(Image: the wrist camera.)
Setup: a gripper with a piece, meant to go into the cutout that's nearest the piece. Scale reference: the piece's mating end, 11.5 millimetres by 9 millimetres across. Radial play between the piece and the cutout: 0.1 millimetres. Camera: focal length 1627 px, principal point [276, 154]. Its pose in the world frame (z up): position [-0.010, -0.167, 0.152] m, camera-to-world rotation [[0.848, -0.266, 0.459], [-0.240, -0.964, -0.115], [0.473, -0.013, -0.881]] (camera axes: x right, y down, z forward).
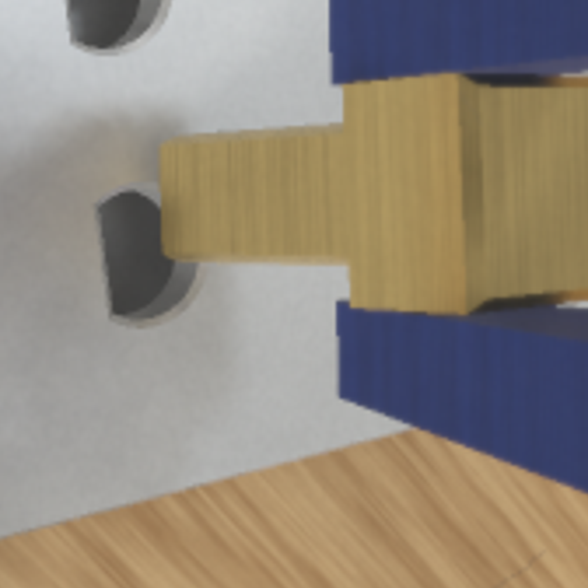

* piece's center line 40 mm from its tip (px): [522, 190]
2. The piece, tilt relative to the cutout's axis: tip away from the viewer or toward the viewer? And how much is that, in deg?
toward, 11°
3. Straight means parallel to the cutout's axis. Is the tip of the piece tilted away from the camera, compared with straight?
No
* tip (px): [188, 198]
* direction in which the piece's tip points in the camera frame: [-0.63, 0.04, 0.78]
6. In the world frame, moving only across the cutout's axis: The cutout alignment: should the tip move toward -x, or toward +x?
-x
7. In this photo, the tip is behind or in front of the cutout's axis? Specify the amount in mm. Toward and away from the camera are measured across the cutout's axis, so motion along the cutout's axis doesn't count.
behind, 3.5 mm
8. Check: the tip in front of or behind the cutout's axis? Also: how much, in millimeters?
behind, 3.5 mm
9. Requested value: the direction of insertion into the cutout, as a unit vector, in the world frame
[0.00, 0.00, -1.00]
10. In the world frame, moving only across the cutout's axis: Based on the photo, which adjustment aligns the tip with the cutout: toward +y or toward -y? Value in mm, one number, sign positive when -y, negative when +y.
3.7
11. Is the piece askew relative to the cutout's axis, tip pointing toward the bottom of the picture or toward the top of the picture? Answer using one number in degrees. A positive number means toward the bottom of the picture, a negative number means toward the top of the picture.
2
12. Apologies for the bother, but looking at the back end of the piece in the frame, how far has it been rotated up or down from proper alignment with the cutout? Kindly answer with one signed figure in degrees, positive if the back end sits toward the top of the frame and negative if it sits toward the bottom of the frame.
+2°
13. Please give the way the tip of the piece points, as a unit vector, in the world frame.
[-0.18, 0.03, -0.98]
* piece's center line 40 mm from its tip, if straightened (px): [439, 205]
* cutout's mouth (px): [143, 254]
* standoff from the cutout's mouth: 1.2 mm
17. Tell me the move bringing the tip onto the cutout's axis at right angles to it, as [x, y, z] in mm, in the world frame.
[-5.1, -3.7, 0.0]
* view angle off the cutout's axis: 24°
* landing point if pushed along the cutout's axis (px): [182, 198]
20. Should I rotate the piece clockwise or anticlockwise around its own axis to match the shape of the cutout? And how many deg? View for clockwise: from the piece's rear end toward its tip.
anticlockwise, 7°
